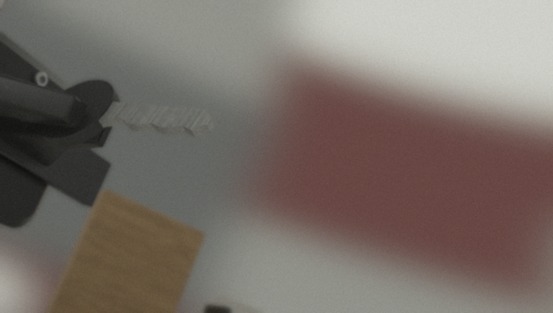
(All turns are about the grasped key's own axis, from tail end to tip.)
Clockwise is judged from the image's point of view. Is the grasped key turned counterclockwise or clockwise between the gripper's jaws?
clockwise
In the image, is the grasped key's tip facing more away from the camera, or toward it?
toward
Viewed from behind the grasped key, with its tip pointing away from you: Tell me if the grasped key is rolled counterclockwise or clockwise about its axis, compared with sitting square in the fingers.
counterclockwise
